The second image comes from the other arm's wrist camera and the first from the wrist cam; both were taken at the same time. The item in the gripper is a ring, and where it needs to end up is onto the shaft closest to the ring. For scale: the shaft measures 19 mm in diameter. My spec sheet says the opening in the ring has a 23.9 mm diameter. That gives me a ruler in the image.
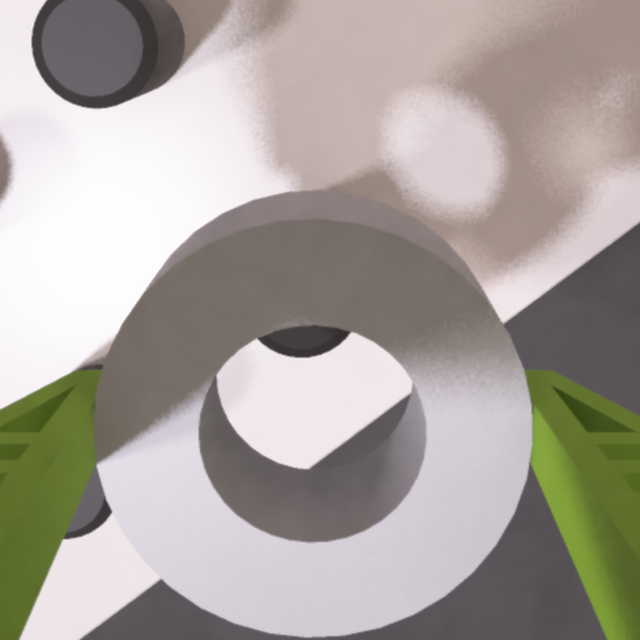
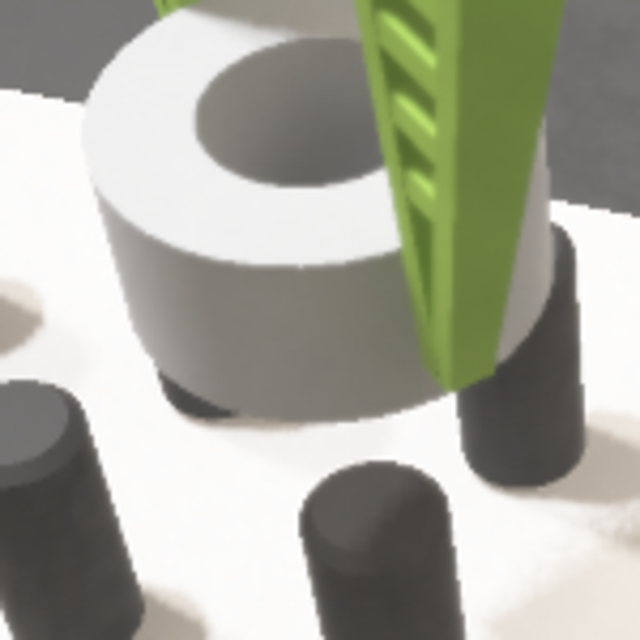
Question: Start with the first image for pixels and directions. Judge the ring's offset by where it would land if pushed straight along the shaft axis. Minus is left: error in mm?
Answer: 2.2 mm
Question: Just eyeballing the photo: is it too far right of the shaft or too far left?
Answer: It's too far right.
